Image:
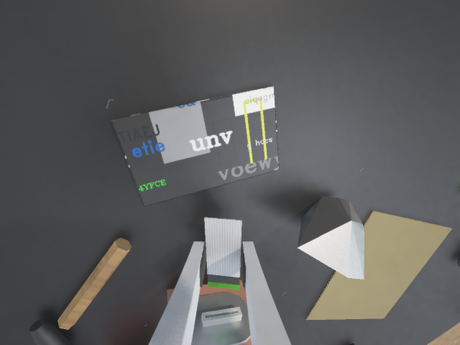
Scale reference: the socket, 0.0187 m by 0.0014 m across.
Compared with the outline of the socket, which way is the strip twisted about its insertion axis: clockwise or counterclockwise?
It's twisted clockwise.

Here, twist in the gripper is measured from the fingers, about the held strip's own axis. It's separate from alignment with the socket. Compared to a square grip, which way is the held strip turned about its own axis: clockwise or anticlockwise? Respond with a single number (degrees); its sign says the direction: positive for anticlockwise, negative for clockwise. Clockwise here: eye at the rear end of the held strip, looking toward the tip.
-7

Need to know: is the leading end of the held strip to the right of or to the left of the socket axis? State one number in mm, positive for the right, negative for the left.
-1

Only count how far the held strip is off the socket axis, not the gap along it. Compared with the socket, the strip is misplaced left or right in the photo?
Left

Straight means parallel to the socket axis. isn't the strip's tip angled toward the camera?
no

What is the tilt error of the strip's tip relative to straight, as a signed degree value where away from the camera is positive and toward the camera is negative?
+5°

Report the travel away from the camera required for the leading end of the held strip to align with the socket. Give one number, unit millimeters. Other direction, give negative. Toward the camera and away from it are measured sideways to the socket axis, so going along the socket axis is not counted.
-8

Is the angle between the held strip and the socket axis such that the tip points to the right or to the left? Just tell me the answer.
Right

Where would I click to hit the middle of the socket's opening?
(222, 313)

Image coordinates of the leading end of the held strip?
(223, 287)

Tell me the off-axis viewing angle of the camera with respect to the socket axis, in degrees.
37 degrees

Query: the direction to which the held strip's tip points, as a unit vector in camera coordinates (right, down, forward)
[0.00, 0.89, 0.46]

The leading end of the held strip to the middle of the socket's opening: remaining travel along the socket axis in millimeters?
11 mm

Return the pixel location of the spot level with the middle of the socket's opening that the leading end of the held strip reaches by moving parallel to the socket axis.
(221, 301)

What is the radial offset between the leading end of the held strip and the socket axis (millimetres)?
8 mm
